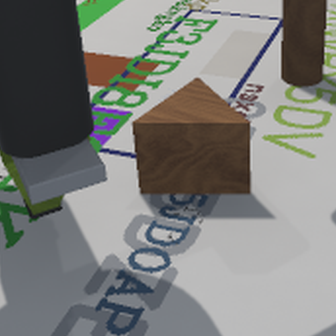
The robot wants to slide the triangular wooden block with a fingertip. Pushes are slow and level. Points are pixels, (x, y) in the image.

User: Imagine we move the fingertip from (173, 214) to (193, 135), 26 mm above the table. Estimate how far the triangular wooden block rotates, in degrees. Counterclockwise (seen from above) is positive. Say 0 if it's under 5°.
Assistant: 0
